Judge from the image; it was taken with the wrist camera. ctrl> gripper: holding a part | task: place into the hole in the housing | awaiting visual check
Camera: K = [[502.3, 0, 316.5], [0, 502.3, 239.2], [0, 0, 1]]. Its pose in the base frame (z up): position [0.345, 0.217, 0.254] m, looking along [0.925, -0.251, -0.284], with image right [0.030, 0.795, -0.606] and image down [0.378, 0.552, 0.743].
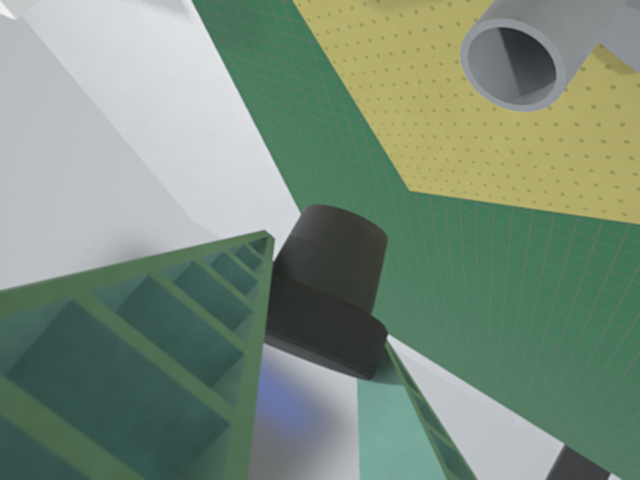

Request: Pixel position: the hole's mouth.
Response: (509, 68)

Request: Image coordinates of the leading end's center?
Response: (345, 226)

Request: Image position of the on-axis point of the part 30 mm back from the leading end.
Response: (303, 333)

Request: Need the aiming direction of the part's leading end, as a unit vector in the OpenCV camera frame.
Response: [0.36, -0.89, 0.28]

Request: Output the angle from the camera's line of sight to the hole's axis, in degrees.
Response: 46.8°

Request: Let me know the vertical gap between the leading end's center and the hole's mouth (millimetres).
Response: 73.6 mm

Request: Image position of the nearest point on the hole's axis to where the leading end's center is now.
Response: (371, 248)

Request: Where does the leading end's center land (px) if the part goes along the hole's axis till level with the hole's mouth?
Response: (487, 49)

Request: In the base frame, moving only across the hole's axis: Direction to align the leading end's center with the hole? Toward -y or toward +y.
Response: +y

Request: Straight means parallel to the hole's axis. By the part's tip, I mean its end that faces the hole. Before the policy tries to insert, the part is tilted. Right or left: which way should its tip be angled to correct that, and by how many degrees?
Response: Right, 16.5 degrees

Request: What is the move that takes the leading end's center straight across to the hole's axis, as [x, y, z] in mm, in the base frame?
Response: [2.6, 8.7, 0.0]

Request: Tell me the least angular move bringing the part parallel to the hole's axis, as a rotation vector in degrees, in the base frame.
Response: [16, -4, 0]
